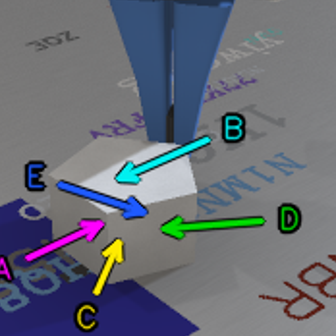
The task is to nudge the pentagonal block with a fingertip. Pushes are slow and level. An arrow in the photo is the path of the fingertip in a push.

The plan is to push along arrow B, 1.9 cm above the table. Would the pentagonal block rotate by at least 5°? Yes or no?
Yes
